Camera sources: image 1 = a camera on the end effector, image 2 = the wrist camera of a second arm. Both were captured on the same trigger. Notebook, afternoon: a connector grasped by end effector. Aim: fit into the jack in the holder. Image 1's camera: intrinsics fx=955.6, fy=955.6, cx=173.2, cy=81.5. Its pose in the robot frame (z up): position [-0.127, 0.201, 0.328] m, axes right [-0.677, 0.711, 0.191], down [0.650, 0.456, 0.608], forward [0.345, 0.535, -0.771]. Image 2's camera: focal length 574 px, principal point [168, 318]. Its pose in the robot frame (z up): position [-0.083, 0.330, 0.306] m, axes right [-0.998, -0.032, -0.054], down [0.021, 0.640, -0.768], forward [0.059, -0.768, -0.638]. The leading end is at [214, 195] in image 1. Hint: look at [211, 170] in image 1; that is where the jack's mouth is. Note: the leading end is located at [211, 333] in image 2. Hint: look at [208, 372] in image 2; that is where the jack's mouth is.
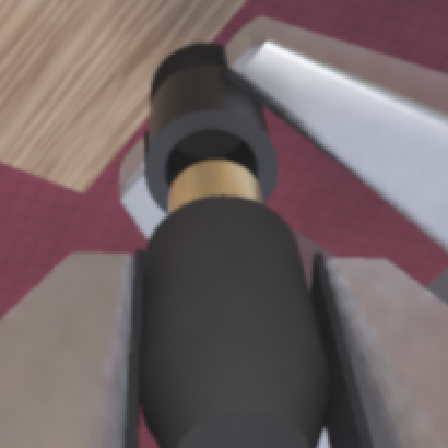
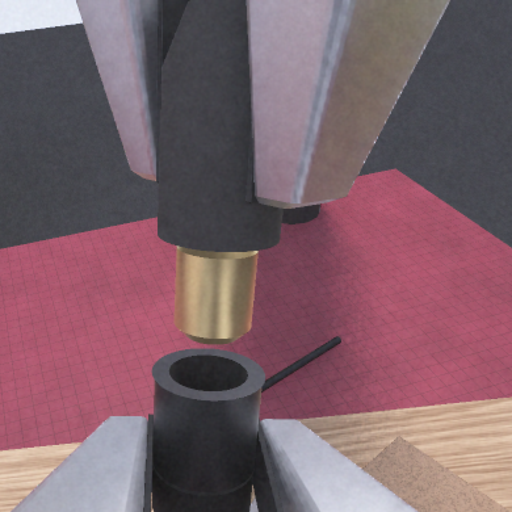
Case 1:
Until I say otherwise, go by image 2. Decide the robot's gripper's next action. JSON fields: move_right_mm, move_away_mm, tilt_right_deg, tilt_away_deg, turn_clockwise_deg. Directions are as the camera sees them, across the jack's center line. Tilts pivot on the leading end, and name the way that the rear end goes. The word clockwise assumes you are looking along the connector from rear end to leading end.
{"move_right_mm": -0.2, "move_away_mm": 0.0, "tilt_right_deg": 0, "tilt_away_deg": 0, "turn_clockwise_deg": 0}
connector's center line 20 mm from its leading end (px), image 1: [225, 298]
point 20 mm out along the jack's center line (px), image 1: [220, 264]
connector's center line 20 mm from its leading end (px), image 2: [221, 189]
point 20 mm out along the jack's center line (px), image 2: [216, 236]
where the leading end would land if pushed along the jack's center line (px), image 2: [209, 372]
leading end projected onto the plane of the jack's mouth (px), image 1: [212, 169]
